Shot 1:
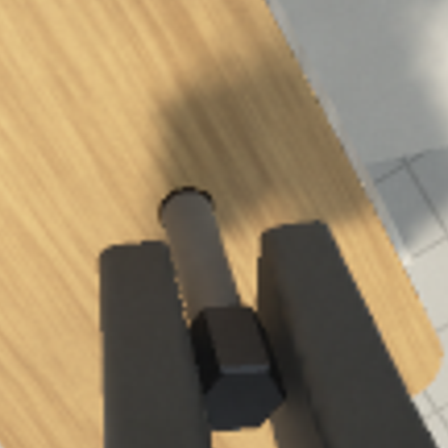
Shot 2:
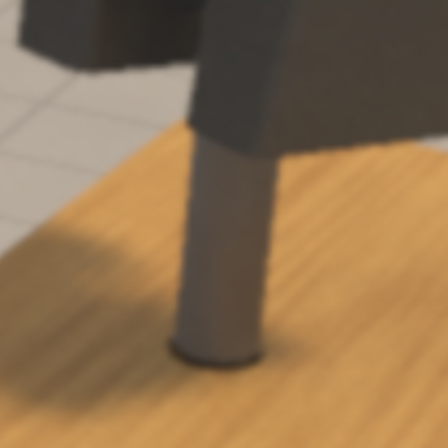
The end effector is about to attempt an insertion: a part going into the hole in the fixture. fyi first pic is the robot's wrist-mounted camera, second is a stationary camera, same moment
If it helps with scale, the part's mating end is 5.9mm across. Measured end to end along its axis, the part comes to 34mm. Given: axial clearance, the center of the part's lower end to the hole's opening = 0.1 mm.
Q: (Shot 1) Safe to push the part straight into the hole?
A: Yes. It's lined up and straight, so slide it straight in.
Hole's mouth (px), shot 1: (186, 210)
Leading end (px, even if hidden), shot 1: (186, 211)
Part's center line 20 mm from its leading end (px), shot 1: (215, 314)
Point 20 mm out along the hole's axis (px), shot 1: (215, 313)
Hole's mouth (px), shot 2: (215, 349)
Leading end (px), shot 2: (216, 347)
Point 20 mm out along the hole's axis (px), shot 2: (244, 69)
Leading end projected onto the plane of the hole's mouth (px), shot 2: (215, 349)
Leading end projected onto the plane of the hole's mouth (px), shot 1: (186, 210)
